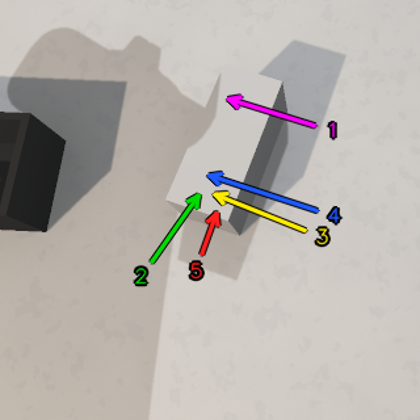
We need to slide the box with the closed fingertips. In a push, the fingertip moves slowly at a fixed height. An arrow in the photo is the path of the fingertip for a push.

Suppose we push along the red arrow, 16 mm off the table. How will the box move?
It slides along with almost no turn.
